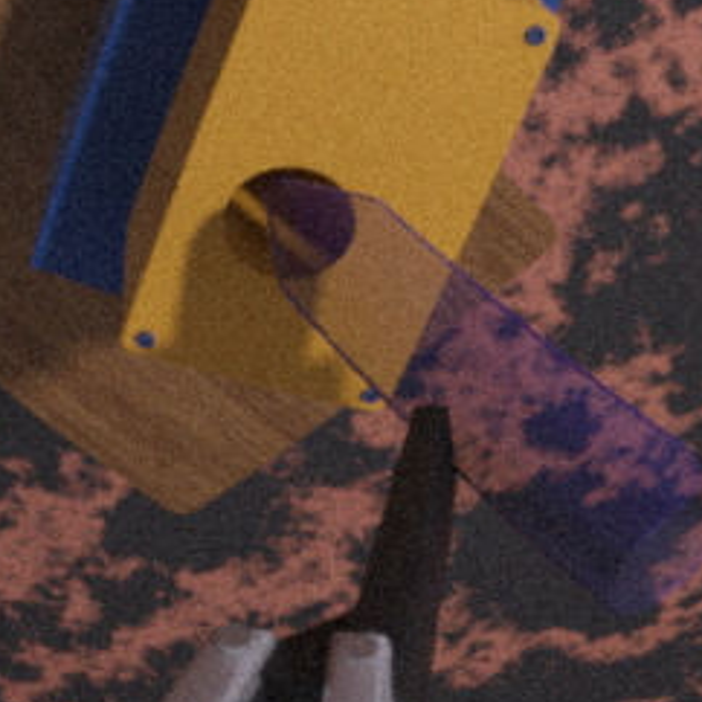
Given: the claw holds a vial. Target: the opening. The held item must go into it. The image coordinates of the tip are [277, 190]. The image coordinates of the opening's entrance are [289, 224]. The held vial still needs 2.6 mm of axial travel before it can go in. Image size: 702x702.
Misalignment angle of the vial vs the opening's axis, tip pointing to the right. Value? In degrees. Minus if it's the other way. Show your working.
Tip at [277, 190]
50 mm back along its center line: [405, 318]
If it were straight, that would be at [300, 317]
The difference has a component of 104.0 px to the right
At about 5.39 px/mm, that's 104.0 / 5.39 = 19.3 mm
Its back end leans asin(19.3 / 50) = 23° that way, so its tip points to the left
Final answer: -23
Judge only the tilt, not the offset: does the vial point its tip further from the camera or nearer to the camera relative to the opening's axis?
nearer
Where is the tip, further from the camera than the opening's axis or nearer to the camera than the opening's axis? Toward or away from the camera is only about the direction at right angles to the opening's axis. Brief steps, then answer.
Tip at [277, 190], opening at [289, 224]
Gap along the axis ≈ 2.6 mm
Pushed straight in, it lands at [276, 185]
Its miss has a component of 40.9 px nearer to the camera
Scale that way ≈ 3.8 px/mm
Offset = 40.9 / 3.8 = 10.8 mm
Final answer: nearer
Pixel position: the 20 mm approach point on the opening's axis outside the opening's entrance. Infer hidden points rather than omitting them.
[298, 270]
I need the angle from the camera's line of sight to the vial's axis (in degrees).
43 degrees
